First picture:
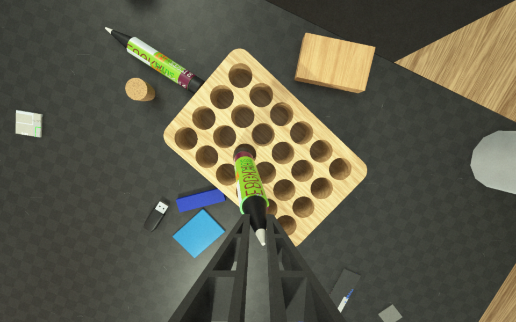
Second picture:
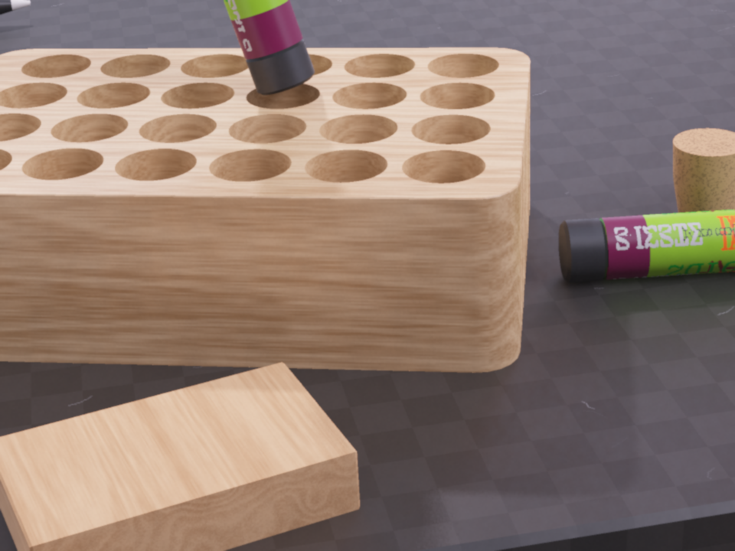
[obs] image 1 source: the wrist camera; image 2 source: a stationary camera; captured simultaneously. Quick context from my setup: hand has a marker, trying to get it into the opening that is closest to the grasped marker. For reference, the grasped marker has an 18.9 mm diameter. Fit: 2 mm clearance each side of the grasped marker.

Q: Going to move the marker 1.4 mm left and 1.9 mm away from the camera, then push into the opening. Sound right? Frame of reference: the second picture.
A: Not yet. That move goes the wrong way. Swing the marker's back end 15° right and 9° toward the camera, pivoting on its leading end. Move the marker 1.4 mm left and 1.9 mm toward the camera. Then push it straight in.
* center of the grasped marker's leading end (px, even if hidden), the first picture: (242, 156)
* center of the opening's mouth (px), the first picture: (244, 154)
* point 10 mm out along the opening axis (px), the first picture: (244, 156)
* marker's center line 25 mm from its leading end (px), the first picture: (245, 166)
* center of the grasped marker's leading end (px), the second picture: (287, 84)
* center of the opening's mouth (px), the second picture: (283, 95)
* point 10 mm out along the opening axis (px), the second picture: (280, 64)
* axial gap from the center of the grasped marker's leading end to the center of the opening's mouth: 2.7 mm
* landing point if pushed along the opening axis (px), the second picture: (287, 93)
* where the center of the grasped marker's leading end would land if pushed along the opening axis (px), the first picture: (242, 155)
